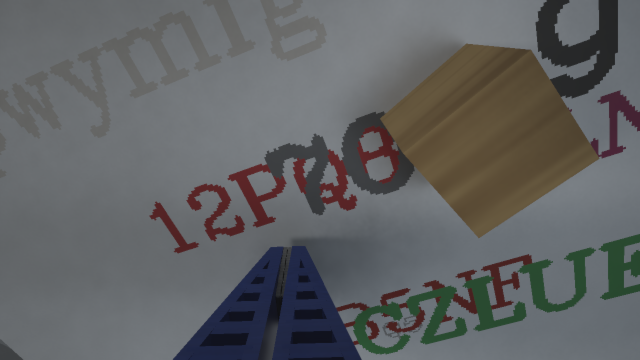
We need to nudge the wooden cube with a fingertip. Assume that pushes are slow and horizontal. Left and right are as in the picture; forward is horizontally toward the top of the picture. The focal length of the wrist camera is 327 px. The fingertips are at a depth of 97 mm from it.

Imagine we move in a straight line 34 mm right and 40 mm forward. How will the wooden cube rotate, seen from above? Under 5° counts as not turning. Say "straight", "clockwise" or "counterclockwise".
clockwise
